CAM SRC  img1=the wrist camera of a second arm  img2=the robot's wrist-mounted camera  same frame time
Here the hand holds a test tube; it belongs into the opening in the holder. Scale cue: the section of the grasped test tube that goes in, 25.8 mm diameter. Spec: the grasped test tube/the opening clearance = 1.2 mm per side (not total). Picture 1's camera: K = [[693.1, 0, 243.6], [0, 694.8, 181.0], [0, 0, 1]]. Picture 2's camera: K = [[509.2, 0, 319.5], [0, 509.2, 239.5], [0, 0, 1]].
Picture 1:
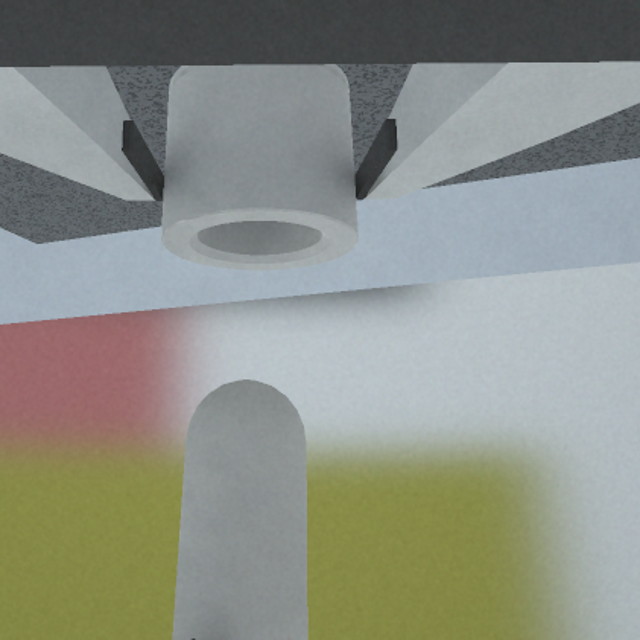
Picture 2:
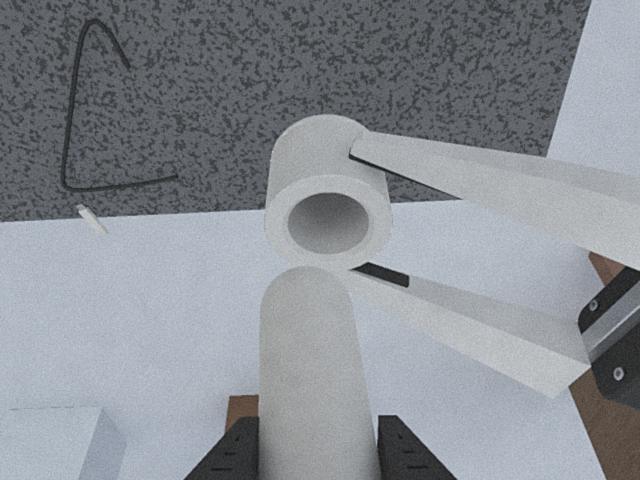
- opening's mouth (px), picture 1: (259, 244)
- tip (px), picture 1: (247, 381)
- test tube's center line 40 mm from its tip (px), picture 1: (241, 590)
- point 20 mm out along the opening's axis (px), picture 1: (259, 333)
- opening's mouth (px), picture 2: (328, 228)
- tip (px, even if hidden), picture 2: (303, 279)
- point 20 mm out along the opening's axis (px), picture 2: (329, 270)
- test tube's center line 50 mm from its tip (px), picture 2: (317, 442)
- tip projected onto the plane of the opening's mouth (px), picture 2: (304, 216)
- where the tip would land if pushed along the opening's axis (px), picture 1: (248, 256)
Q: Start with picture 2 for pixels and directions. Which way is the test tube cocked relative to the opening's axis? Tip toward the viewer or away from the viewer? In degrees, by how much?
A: 0°
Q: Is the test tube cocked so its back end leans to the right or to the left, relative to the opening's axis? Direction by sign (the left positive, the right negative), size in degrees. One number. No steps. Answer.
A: -4
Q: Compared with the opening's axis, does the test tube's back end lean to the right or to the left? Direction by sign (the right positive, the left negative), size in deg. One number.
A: 4
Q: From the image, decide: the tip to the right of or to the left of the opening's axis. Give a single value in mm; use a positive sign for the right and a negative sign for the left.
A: -7.9
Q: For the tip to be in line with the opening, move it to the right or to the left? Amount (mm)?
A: right, 7.9 mm
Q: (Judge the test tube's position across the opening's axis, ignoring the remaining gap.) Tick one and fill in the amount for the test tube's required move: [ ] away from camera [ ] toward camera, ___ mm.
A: Away from camera, 5.4 mm
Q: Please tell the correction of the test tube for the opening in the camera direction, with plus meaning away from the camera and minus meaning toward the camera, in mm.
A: +5.4 mm
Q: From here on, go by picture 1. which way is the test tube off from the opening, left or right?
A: left
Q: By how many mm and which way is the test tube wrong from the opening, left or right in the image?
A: 2.6 mm left
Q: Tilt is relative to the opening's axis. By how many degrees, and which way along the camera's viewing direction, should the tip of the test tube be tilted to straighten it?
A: 4° toward the camera
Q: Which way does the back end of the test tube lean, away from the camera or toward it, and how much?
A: Toward the camera, 4 degrees.
